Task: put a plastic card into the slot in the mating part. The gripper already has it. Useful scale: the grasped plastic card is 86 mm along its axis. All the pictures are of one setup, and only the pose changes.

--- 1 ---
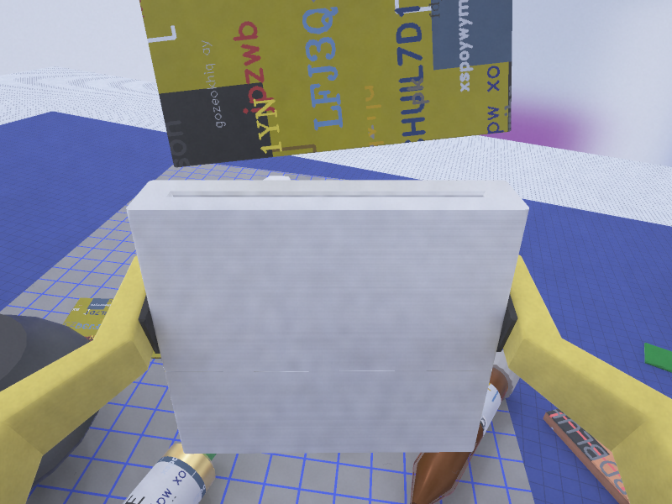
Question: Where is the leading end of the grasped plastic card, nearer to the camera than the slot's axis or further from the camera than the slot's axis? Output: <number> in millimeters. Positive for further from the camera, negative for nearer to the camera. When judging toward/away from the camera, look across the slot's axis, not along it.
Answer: -2.5
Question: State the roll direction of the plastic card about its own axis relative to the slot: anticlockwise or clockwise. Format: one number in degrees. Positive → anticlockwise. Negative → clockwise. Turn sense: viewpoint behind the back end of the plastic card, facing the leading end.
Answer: 0
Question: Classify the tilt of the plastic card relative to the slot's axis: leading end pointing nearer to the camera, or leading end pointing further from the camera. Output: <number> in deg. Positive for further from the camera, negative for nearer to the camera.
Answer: -12
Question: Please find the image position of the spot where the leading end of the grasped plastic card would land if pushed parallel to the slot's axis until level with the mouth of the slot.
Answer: [340, 199]

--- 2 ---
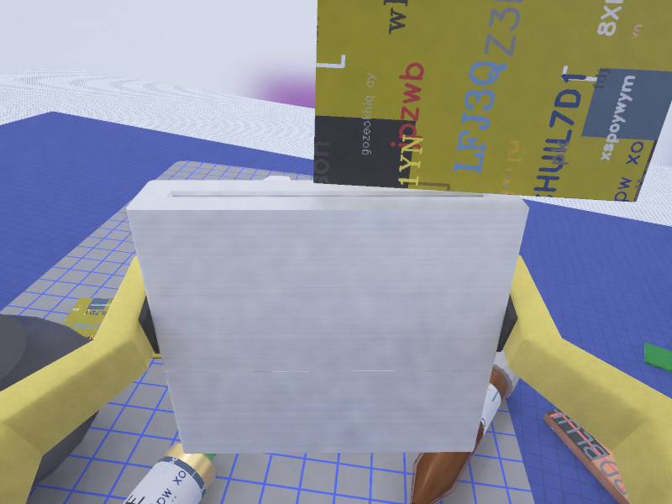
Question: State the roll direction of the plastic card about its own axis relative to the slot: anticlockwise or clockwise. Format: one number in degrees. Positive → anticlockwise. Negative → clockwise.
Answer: -4
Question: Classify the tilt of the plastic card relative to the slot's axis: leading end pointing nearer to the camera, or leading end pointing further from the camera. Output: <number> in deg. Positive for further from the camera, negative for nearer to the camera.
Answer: -3
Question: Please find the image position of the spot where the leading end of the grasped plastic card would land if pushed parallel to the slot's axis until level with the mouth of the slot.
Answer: [471, 199]

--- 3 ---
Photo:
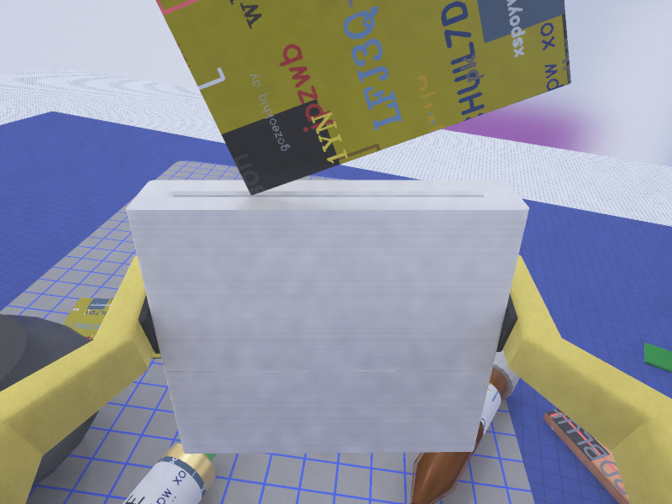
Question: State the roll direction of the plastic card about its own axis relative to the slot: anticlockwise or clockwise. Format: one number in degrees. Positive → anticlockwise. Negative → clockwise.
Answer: 2
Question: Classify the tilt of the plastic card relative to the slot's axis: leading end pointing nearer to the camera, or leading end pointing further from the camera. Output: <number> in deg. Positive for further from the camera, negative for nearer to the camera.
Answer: 3
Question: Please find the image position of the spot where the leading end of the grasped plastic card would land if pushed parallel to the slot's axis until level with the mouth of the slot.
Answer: [399, 195]

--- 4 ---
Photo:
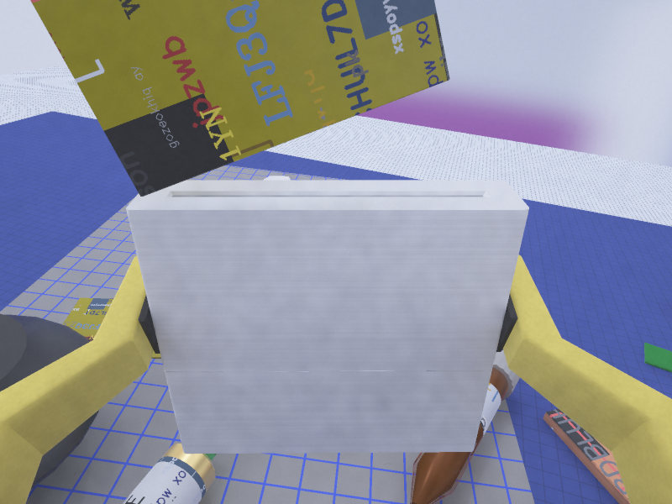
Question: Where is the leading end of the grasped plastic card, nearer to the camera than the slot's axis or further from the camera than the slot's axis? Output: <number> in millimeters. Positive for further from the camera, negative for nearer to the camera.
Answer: 0.4
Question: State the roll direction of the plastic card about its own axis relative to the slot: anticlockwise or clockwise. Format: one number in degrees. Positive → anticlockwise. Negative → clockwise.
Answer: 11
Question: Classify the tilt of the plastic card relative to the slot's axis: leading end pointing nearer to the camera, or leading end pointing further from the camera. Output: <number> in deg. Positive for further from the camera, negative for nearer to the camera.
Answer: -2
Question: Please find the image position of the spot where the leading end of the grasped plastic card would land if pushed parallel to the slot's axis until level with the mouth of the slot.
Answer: [298, 193]

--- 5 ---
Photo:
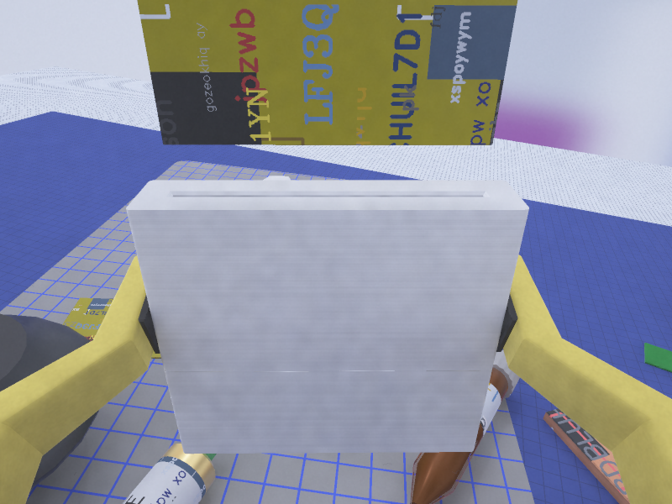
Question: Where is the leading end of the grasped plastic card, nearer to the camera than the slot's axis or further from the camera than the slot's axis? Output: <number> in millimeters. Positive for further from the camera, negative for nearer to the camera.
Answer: 0.0
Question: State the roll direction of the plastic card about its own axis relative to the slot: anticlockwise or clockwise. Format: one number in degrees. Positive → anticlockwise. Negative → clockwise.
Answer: 0
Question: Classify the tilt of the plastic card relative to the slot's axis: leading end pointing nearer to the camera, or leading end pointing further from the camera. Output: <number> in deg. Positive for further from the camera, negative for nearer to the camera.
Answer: 0
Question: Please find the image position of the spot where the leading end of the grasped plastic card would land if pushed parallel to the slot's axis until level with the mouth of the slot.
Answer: [328, 194]

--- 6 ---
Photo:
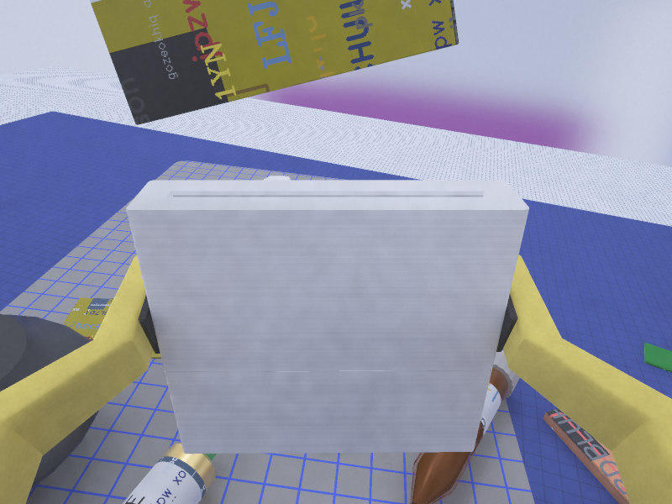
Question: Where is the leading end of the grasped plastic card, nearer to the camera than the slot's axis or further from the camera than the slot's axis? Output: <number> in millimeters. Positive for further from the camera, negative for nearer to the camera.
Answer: 4.0
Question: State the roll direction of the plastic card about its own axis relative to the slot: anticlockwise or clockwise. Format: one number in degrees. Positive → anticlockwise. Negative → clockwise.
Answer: 1
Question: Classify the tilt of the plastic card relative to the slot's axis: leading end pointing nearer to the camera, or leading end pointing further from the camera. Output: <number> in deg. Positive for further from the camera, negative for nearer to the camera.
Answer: -10
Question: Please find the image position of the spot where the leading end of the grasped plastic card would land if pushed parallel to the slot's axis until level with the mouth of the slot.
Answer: [297, 185]

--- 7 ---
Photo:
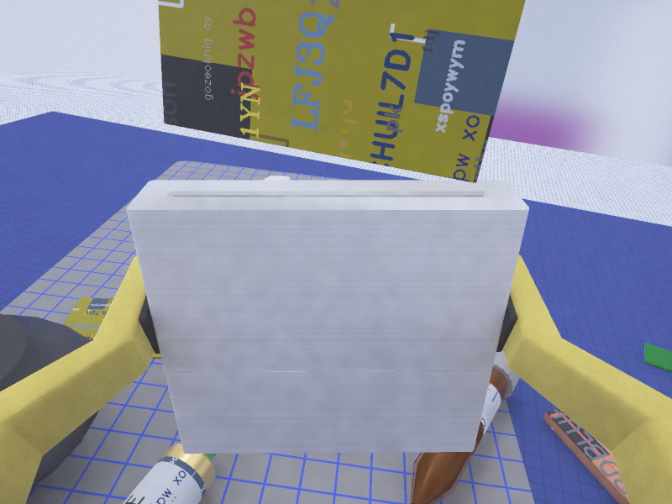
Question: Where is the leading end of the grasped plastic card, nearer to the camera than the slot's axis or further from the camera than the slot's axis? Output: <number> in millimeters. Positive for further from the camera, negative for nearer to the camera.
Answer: 0.1
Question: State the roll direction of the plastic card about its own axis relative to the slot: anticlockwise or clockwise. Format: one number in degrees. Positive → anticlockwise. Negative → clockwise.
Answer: -16
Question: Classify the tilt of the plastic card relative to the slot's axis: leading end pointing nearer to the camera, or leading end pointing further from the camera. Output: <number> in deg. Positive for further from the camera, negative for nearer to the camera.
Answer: -2
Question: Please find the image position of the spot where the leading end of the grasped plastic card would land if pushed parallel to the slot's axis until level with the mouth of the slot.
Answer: [312, 193]

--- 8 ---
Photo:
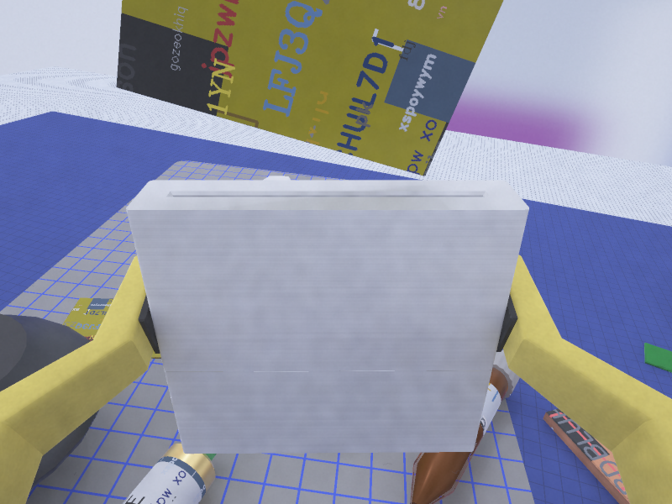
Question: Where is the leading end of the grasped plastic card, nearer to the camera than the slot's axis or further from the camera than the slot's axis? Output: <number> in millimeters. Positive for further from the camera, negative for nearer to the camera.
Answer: 4.8
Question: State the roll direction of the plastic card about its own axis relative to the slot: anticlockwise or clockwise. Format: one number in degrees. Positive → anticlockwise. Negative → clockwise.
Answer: 1
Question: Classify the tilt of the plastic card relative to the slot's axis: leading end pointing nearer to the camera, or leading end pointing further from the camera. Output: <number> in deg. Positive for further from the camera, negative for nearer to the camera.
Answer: 3
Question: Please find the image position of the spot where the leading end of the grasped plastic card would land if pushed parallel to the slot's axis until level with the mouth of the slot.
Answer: [282, 184]
